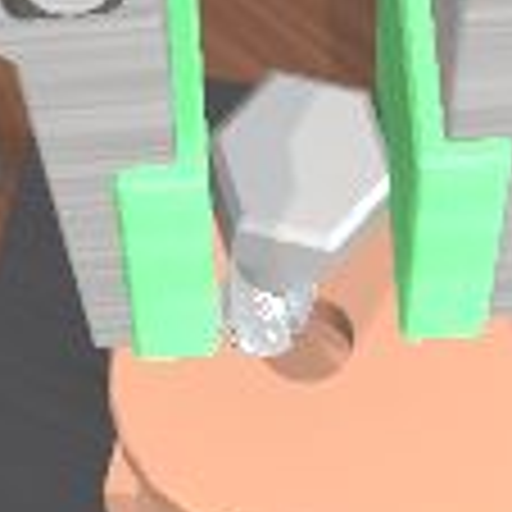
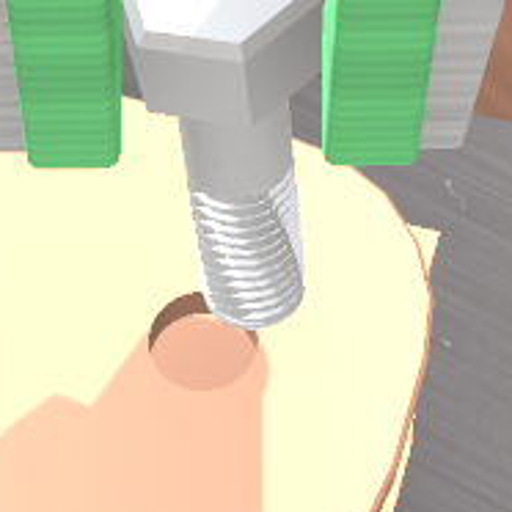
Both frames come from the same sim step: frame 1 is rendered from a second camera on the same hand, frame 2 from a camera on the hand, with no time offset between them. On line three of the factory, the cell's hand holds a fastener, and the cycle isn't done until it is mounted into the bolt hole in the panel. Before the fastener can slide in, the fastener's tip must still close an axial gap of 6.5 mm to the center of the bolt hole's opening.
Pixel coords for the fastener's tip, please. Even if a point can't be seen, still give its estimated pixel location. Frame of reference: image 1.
x=262, y=314
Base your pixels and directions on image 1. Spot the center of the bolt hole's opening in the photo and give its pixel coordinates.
x=306, y=339
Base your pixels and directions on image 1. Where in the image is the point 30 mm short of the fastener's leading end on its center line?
x=298, y=172
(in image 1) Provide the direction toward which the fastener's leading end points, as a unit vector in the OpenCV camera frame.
[-0.03, 0.13, 0.99]
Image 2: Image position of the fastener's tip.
x=254, y=291
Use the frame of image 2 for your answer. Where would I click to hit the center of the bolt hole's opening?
x=203, y=340
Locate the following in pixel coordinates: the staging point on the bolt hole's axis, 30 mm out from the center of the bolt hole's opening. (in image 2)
x=201, y=146
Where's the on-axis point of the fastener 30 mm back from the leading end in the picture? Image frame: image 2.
x=220, y=9
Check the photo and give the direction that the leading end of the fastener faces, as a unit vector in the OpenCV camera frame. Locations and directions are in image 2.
[0.15, 0.49, 0.86]
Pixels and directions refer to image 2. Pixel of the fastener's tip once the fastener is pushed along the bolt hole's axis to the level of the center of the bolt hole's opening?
x=253, y=328
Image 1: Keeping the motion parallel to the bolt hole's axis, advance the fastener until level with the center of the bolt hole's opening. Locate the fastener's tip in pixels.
x=262, y=352
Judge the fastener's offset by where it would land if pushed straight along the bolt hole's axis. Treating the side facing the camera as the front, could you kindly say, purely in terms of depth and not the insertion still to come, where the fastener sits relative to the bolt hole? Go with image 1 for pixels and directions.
In front of it
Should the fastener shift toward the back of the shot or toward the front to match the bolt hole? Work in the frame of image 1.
Toward the back
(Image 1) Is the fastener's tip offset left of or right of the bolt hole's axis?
left
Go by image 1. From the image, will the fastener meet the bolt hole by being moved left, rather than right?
No
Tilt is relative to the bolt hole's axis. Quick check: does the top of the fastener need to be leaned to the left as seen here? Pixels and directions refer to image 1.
Yes.
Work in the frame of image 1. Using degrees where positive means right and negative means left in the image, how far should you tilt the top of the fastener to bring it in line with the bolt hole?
-6°
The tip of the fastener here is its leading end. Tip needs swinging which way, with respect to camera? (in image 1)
Toward the camera.
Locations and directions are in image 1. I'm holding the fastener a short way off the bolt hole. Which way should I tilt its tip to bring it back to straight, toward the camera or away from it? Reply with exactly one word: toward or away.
toward
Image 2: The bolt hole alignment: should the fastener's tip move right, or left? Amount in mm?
left, 4 mm
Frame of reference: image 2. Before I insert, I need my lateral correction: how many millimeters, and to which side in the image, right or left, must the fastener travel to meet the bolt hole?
4 mm, left
